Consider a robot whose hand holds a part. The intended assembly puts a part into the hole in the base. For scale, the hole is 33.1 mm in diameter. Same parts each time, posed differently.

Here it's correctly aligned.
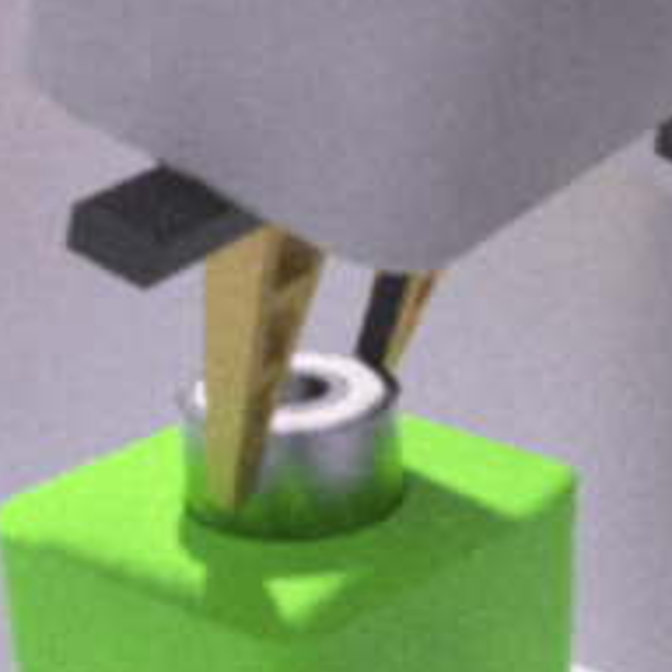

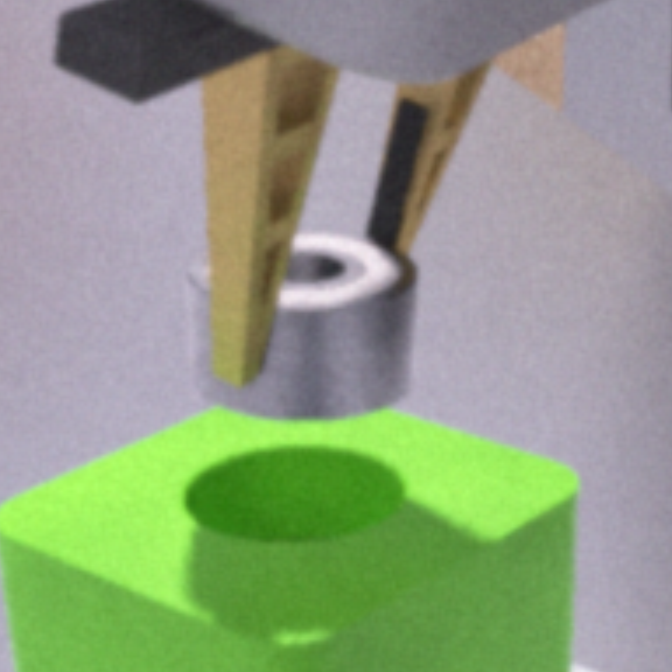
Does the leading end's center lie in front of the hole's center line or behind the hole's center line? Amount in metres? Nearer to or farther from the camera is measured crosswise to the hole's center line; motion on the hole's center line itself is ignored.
in front, 0.0004 m

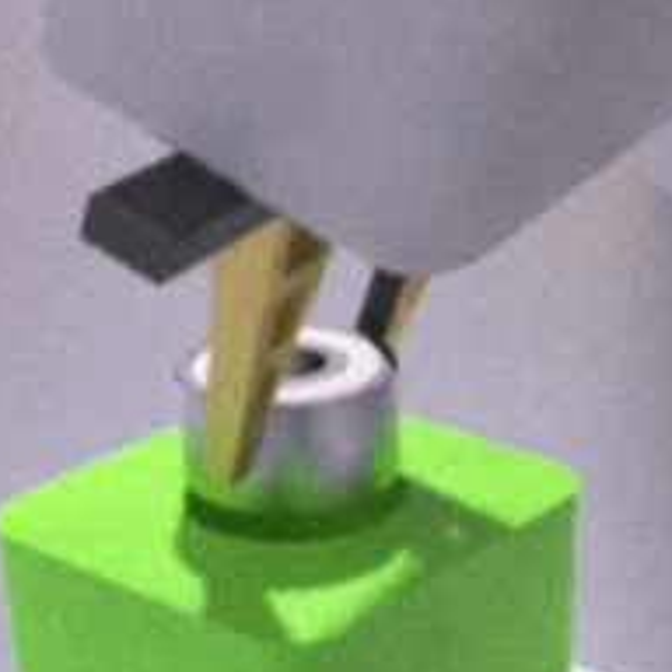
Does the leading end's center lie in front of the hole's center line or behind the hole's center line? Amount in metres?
in front, 0.0003 m

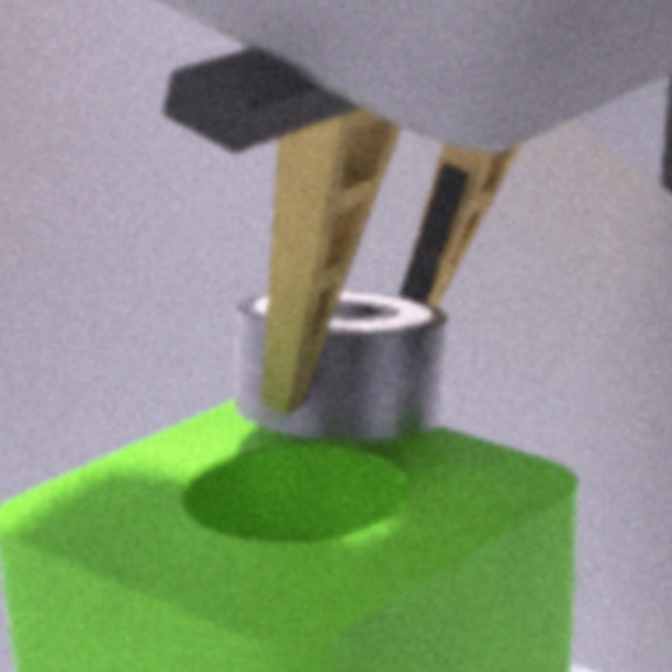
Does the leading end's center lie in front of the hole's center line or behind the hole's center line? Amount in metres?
behind, 0.0181 m

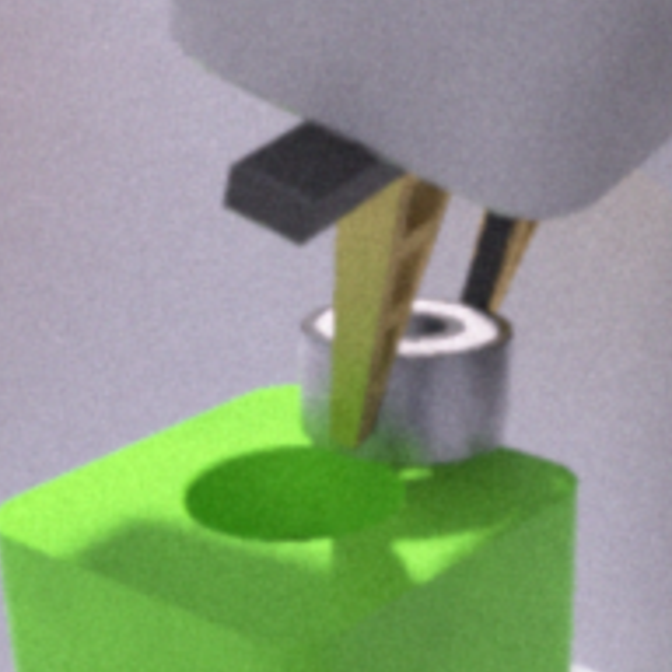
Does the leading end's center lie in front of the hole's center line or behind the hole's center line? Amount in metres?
behind, 0.0130 m

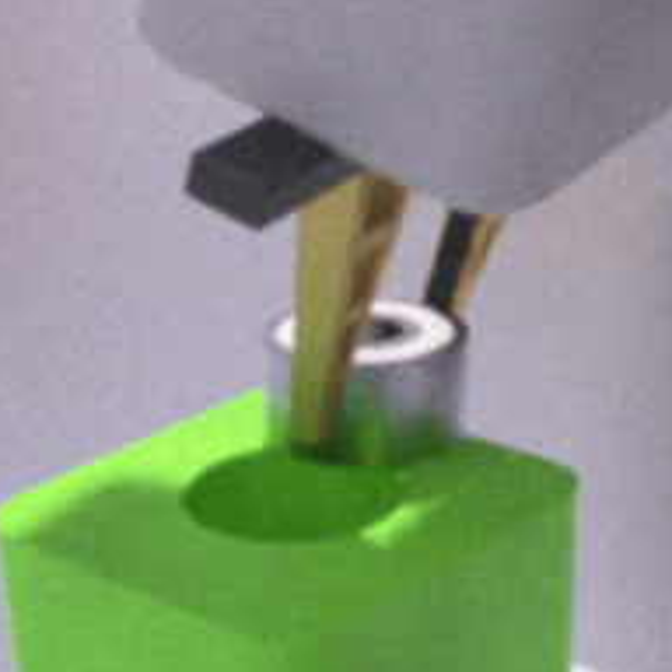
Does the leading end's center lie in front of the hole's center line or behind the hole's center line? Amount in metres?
behind, 0.0207 m

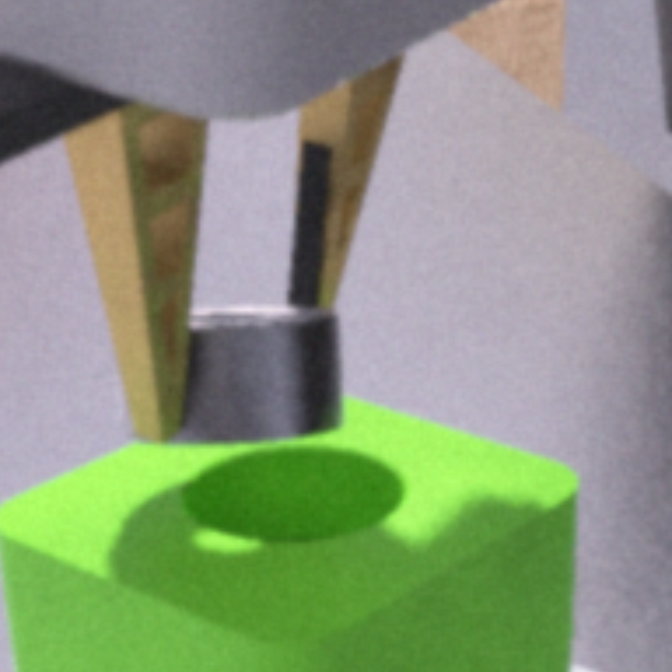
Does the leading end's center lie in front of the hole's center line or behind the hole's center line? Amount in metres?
in front, 0.0025 m

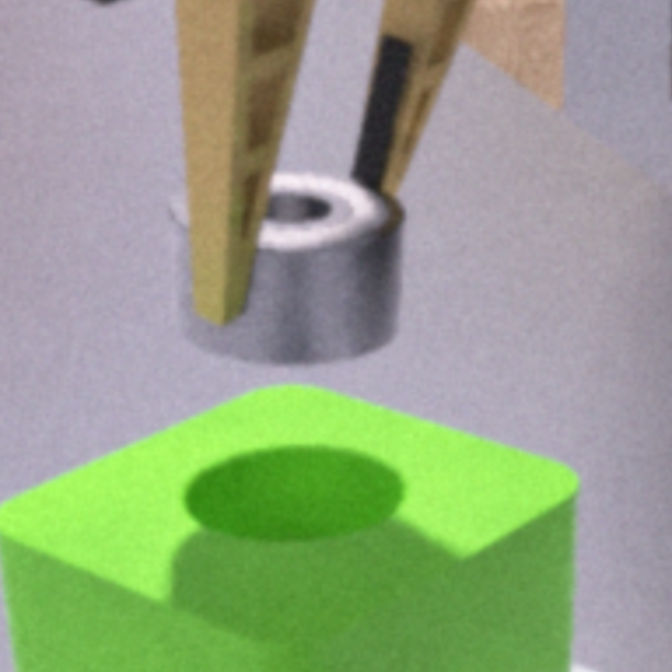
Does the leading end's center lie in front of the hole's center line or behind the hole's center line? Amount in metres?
in front, 0.0002 m
